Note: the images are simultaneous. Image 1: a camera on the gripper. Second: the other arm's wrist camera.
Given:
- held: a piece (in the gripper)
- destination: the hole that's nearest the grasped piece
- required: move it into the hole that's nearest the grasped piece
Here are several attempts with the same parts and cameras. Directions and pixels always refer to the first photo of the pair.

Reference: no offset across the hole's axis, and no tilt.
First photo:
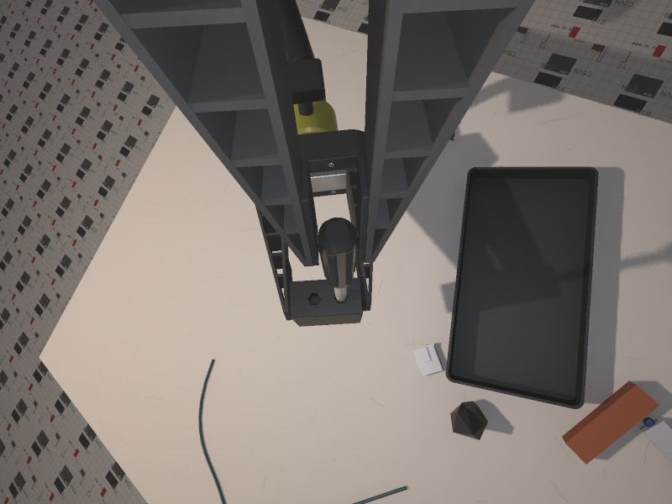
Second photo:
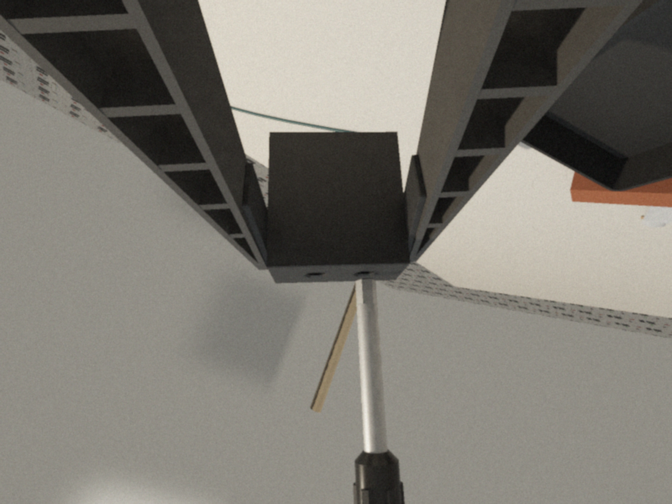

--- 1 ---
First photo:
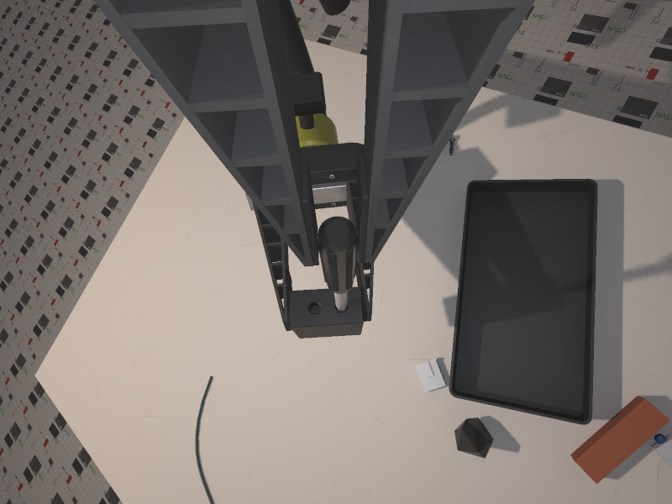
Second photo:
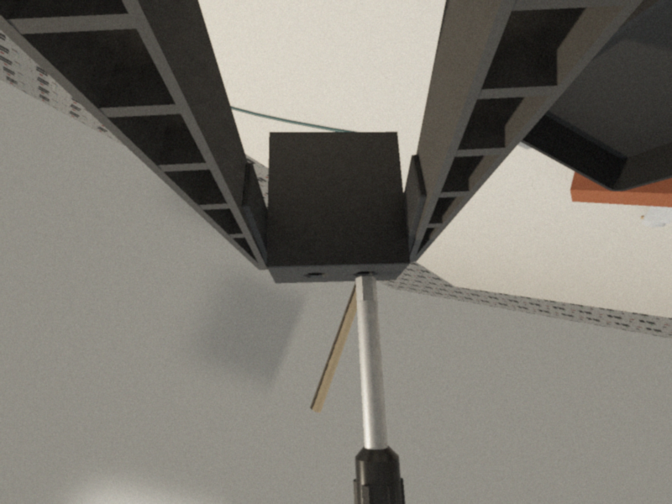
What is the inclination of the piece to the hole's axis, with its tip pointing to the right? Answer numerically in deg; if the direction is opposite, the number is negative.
0

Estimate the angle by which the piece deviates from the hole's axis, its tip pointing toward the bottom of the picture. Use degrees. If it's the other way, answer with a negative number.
0

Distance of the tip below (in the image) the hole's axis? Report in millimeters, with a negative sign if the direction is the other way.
-0.1

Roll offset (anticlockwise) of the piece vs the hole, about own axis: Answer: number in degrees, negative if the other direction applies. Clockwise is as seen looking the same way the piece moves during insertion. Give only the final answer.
0
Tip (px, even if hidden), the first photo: (341, 305)
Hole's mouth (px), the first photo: (341, 306)
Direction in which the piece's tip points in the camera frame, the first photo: [0.02, 0.36, 0.93]
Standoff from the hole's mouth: 1.2 mm

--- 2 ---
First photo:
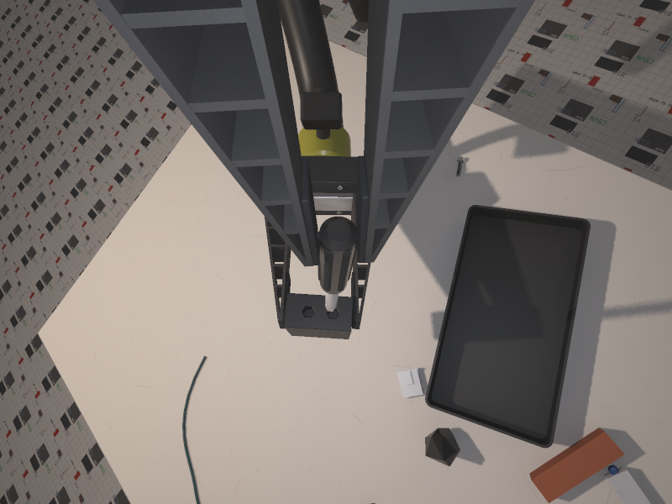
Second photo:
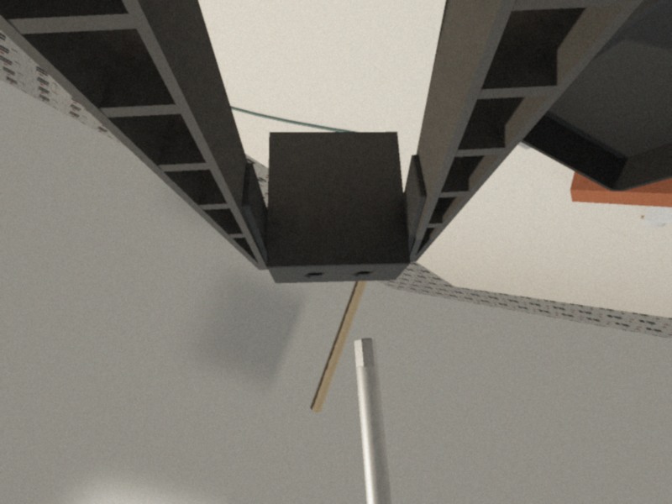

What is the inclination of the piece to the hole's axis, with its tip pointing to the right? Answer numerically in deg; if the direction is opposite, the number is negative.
-2

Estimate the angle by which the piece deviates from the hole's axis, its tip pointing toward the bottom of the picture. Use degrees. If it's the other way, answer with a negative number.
2

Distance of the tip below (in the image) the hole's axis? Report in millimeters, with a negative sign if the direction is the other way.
-0.2

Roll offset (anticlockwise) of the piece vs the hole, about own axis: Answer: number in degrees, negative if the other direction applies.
-4
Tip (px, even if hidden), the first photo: (330, 306)
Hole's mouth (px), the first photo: (333, 313)
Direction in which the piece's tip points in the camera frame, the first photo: [-0.05, 0.37, 0.93]
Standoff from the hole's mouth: 25.1 mm
